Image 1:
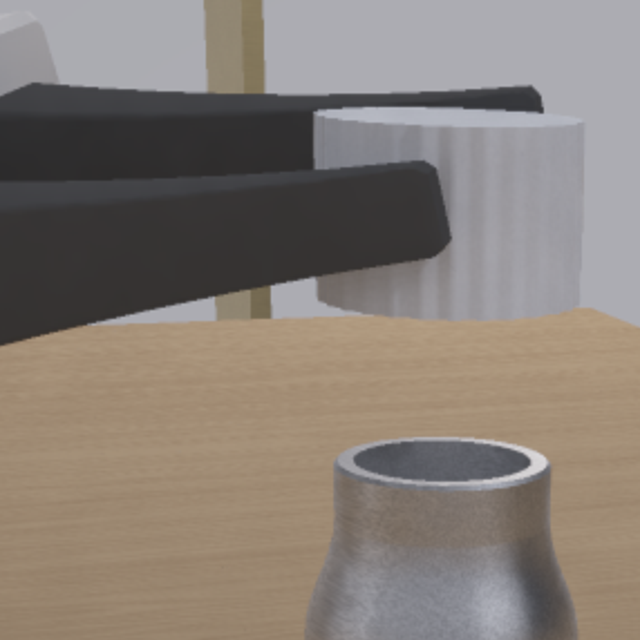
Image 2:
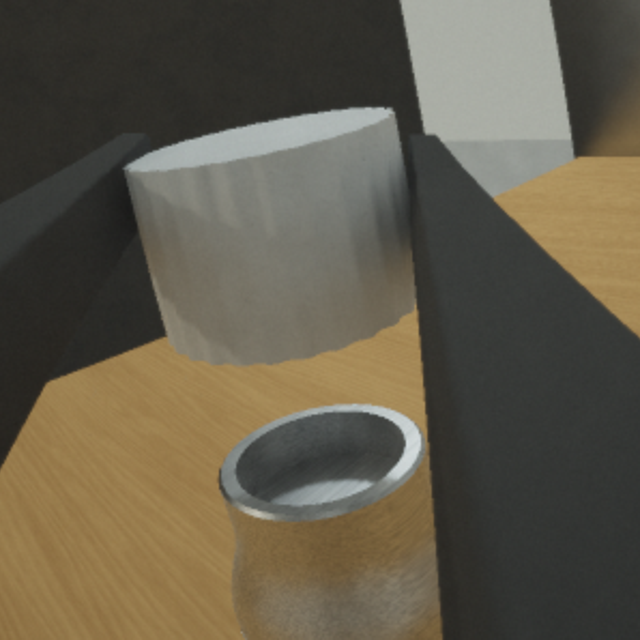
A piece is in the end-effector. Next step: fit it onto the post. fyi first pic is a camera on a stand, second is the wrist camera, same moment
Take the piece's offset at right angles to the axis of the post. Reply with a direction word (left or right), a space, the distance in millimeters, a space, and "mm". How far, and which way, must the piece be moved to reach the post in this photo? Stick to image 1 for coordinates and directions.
left 1.0 mm

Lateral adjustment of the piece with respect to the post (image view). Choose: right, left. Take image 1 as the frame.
Left

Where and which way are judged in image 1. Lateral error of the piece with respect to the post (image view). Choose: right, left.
Right

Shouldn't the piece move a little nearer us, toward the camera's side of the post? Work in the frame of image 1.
No

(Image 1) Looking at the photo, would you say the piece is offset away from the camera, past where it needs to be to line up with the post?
No

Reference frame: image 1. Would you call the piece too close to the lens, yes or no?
Yes
